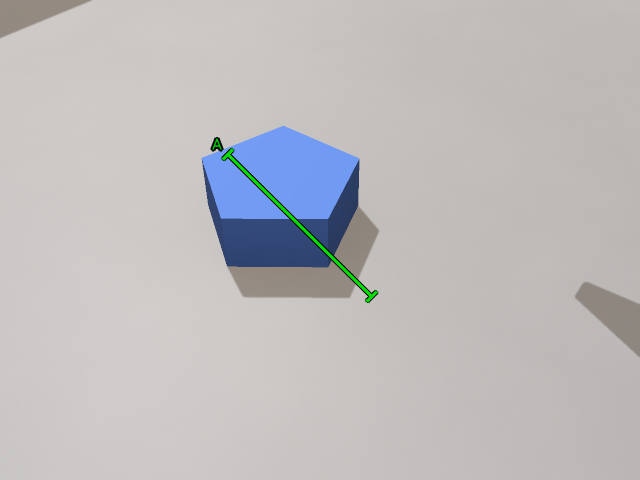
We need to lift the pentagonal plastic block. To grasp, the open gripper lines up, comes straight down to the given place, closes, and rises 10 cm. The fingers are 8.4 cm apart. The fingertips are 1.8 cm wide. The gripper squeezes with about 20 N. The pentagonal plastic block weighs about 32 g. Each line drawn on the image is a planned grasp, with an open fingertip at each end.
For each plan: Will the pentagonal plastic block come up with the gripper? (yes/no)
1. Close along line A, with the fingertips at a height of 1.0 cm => yes
